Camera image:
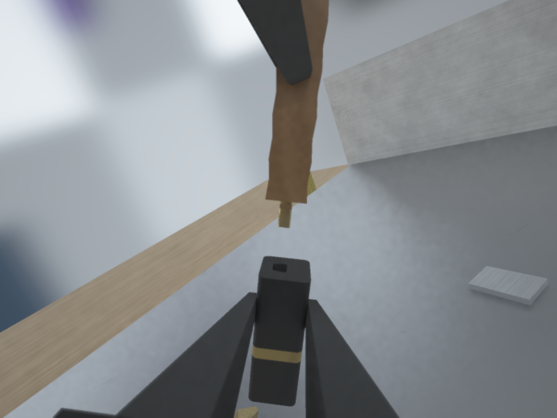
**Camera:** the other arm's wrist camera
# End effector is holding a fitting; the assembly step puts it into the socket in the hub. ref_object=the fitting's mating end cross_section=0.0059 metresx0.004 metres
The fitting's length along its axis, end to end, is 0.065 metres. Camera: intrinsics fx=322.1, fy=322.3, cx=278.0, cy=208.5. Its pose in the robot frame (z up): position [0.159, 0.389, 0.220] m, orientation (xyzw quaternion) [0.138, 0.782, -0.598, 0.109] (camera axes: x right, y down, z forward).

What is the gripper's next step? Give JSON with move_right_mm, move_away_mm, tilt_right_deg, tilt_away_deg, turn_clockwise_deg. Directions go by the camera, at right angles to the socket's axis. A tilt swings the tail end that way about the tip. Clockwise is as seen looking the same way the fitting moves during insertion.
{"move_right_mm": 0.0, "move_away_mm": 0.0, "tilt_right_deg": 0, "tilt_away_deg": 0, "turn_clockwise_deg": 0}
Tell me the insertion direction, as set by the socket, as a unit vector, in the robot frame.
[0.42, 0.00, -0.91]
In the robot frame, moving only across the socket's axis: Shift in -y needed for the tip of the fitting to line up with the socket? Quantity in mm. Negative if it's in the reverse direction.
0
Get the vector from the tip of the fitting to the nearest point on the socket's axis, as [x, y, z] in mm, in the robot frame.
[0.0, 0.0, 0.0]
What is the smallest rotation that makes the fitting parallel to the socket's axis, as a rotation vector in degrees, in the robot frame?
[0, 0, 0]
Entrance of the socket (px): (279, 267)
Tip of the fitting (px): (284, 225)
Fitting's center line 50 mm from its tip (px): (300, 59)
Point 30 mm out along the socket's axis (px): (288, 179)
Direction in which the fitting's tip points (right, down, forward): [-0.09, 0.97, 0.24]
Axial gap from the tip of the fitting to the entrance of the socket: 15 mm
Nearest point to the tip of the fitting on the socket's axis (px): (284, 225)
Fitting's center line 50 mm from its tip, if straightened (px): (300, 59)
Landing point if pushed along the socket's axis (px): (279, 267)
